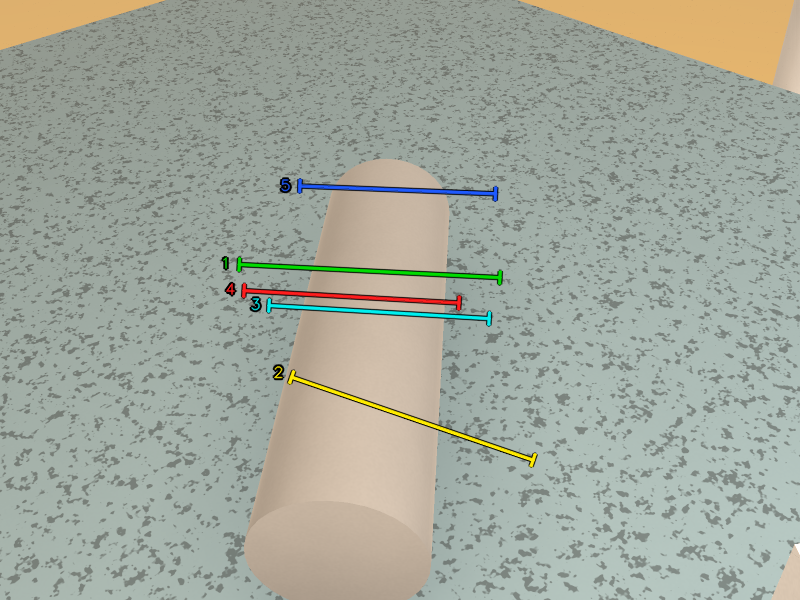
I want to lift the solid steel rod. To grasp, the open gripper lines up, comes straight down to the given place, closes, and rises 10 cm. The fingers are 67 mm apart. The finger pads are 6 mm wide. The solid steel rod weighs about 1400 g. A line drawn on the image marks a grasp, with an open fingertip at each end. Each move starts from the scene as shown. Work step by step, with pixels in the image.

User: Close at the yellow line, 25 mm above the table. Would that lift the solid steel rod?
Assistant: Open fingertips: (291, 377) and (533, 460)
Way in: a finger hits the solid steel rod at (294, 352).
Answer: No

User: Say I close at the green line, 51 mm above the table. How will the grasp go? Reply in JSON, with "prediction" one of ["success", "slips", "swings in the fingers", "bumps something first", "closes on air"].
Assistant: Open fingertips: (239, 264) and (499, 277)
Way in: clear.
Between the pads: nothing. They close 10 mm short of it.
Answer: {"prediction": "closes on air"}
